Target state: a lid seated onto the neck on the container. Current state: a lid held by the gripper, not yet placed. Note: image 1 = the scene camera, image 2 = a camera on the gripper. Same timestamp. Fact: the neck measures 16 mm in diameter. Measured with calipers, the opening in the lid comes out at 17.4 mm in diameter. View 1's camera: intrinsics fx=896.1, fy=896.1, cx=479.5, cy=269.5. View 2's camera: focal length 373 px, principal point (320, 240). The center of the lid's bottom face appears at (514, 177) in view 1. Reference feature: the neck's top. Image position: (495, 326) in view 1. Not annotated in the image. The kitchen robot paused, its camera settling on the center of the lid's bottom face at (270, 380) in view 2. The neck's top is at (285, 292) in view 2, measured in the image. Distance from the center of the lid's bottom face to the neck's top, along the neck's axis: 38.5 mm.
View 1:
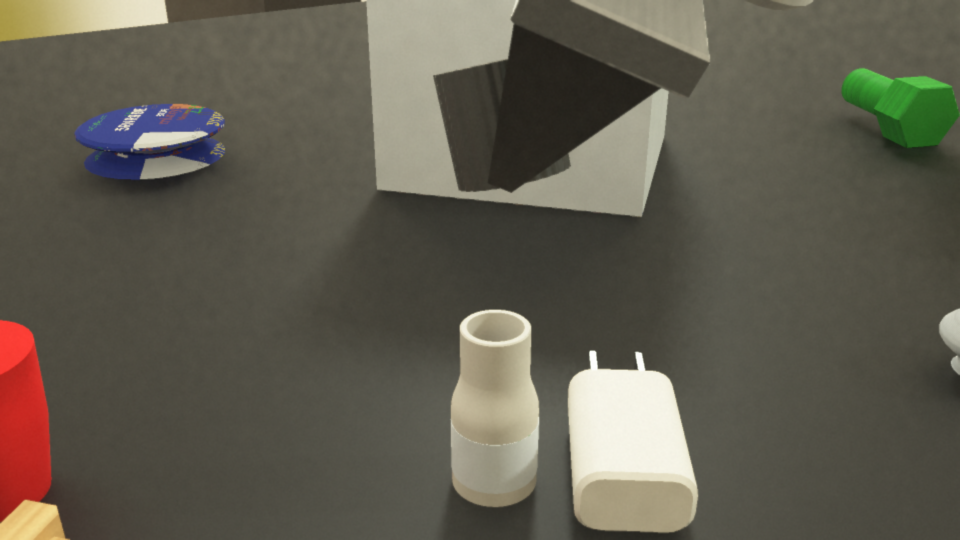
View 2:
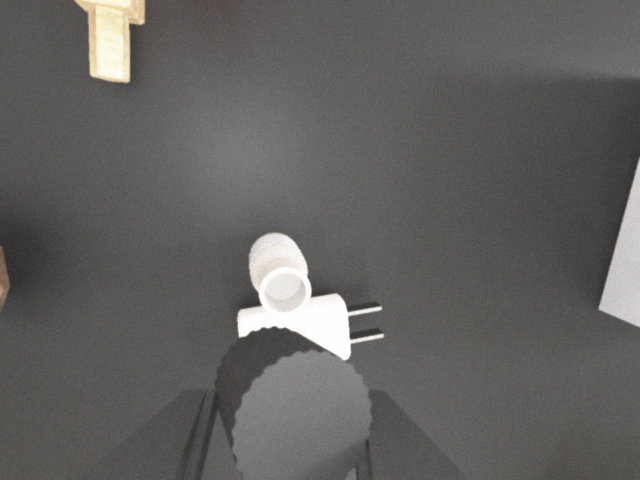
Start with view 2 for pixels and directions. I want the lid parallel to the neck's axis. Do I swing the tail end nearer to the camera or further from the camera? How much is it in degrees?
12° further
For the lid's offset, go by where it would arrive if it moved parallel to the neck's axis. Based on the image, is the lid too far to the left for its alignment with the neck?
Yes
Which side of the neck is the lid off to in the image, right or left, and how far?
Left, 8.1 mm
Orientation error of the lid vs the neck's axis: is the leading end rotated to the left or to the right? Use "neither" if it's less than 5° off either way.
left
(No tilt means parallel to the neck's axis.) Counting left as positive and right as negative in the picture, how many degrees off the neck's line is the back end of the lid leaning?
-13°
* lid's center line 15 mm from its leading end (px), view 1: (498, 101)
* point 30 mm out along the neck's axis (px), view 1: (496, 202)
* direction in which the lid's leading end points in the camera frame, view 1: [0.21, 0.95, 0.23]
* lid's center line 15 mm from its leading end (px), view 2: (292, 407)
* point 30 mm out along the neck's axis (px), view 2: (299, 338)
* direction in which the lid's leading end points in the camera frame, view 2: [-0.37, 0.05, 0.93]
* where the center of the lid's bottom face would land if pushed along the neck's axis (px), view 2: (261, 308)
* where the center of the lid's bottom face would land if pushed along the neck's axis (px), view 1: (511, 345)
